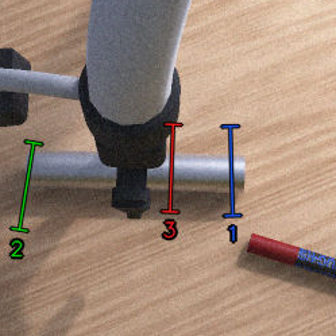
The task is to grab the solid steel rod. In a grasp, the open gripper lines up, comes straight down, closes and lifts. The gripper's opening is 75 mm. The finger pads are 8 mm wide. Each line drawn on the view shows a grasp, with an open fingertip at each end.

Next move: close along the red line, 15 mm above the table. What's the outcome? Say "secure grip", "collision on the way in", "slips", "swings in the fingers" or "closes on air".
swings in the fingers
